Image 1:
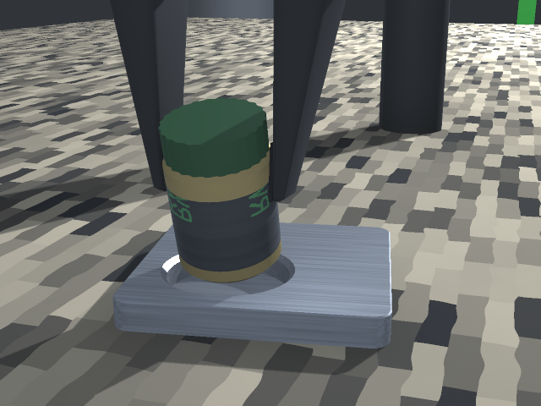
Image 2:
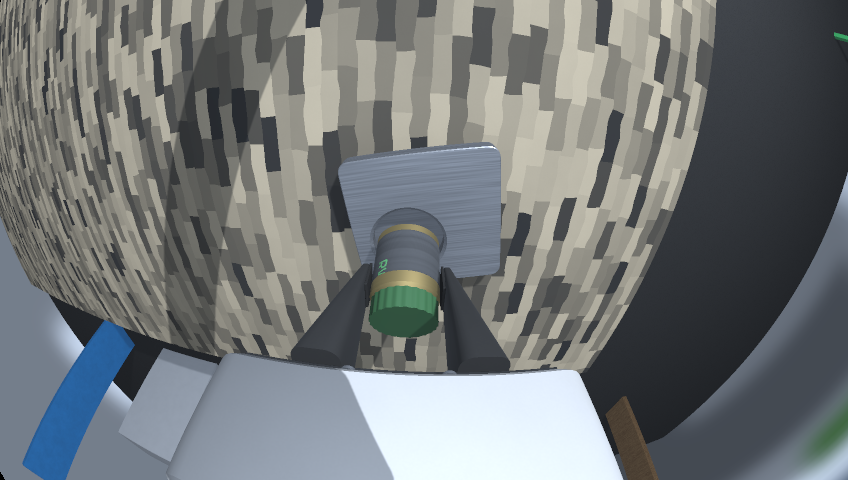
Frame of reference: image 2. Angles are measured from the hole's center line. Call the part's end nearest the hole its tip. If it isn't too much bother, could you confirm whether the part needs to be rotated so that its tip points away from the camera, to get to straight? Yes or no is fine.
Yes
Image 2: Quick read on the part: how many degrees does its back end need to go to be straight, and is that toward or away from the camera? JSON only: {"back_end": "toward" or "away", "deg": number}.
{"back_end": "toward", "deg": 16}
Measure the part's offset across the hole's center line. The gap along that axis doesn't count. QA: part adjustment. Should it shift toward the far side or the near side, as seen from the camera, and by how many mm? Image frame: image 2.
Far side, 2.5 mm
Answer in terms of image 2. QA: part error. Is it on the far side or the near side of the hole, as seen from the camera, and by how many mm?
Near side, 2.5 mm
